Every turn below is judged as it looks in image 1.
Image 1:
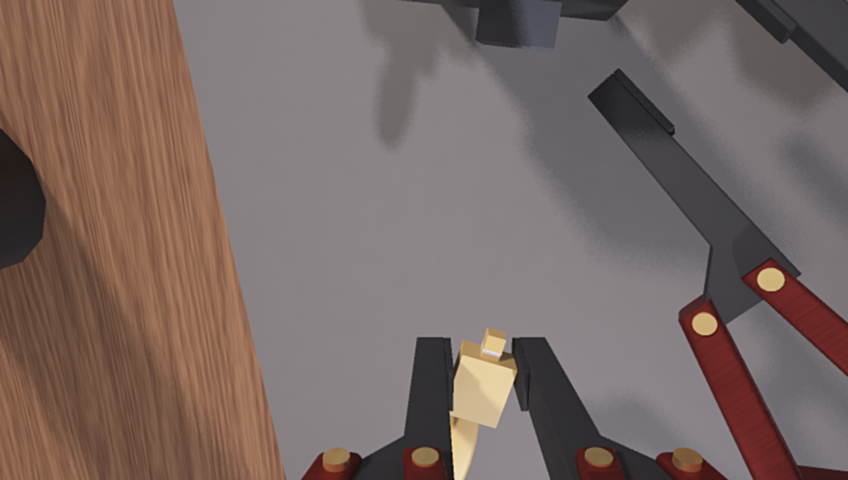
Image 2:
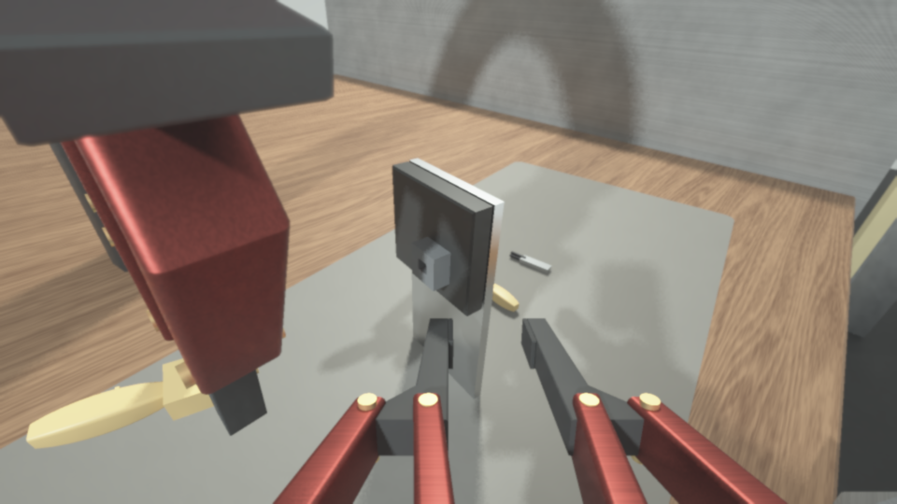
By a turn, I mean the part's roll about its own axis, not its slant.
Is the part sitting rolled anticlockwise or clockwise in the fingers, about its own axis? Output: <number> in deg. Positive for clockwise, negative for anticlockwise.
5
